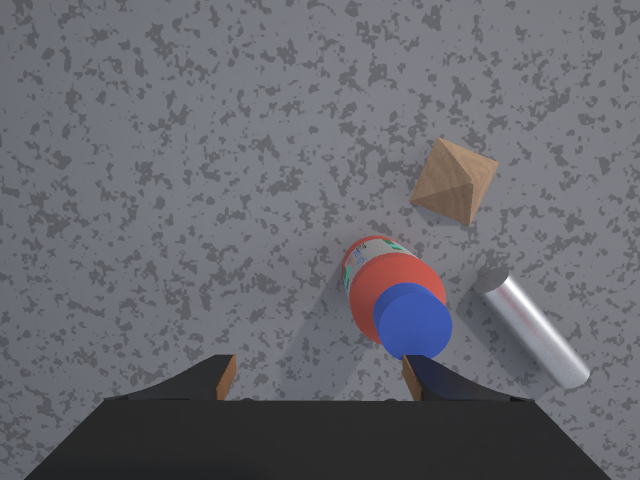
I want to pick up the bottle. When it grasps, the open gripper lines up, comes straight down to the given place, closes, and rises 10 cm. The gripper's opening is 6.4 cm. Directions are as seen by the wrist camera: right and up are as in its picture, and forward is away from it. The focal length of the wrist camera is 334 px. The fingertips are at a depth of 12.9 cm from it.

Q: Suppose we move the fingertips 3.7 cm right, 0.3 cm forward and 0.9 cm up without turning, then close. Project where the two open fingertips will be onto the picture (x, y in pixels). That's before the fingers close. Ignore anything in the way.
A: [331, 338] and [494, 339]

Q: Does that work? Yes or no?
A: Yes
